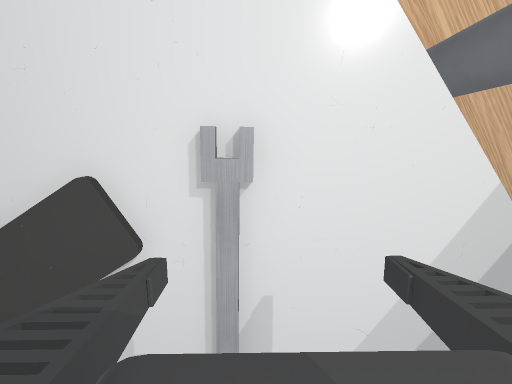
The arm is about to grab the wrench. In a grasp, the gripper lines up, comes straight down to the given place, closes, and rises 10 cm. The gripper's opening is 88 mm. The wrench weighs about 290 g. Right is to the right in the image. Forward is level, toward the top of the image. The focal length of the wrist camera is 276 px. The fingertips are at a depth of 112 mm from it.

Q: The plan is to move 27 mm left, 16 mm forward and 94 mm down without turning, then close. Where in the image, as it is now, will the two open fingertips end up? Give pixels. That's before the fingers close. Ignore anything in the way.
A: (168, 191) and (288, 191)

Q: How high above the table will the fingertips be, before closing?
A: 4 mm

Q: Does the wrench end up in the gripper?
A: Yes
